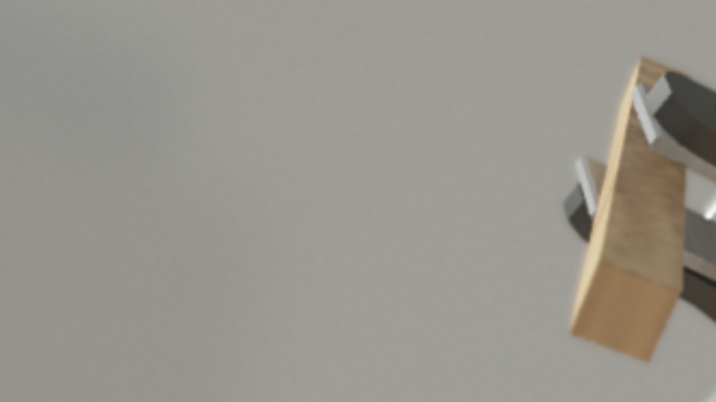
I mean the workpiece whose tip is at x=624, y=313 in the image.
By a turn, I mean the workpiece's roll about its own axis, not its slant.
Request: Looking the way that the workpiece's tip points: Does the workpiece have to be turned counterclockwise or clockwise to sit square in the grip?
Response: counterclockwise
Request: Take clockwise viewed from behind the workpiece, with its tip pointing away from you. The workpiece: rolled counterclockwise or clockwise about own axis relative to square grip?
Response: clockwise
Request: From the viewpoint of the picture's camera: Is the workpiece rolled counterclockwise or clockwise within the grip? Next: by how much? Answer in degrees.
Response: counterclockwise, 17°
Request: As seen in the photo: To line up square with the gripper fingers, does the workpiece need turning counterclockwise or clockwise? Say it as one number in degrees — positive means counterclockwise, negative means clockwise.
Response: -17
